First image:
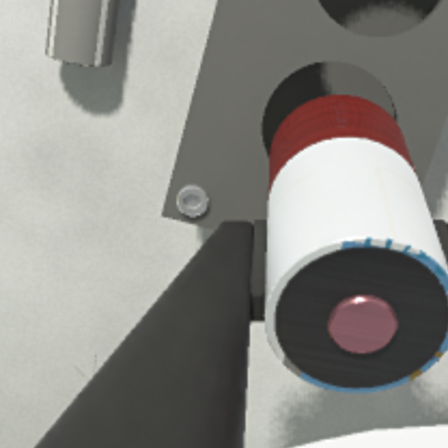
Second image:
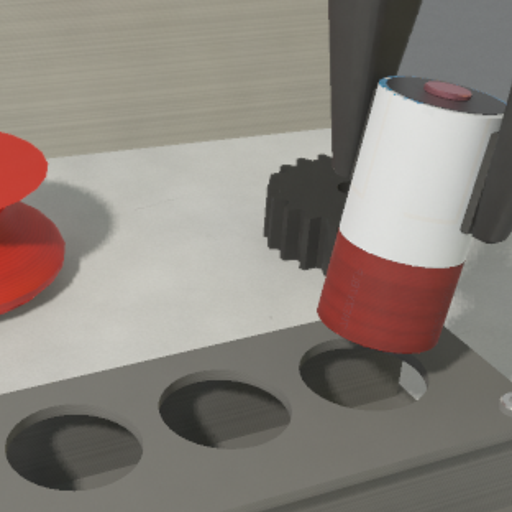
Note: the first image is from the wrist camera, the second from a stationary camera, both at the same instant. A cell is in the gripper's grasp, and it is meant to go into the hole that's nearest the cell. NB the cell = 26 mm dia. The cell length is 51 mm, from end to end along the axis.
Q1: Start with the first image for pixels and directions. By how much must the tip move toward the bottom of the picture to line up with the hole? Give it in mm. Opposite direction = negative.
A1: -3.2

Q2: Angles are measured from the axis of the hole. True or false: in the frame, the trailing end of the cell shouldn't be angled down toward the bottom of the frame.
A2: True

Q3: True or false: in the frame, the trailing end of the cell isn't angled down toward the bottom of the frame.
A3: False
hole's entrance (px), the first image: x=330, y=129
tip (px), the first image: x=337, y=157
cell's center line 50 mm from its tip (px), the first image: x=362, y=321
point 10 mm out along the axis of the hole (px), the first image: x=334, y=141
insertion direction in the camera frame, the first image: [-0.03, -0.29, 0.96]
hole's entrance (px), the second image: x=363, y=372
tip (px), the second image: x=376, y=325
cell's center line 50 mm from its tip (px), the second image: x=446, y=94
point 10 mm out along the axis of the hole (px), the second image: x=369, y=333
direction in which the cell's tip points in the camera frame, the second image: [-0.15, 0.87, 0.47]
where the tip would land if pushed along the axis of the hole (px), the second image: x=370, y=366
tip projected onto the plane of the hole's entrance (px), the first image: x=333, y=144

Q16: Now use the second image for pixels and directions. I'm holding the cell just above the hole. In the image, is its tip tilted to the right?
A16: No
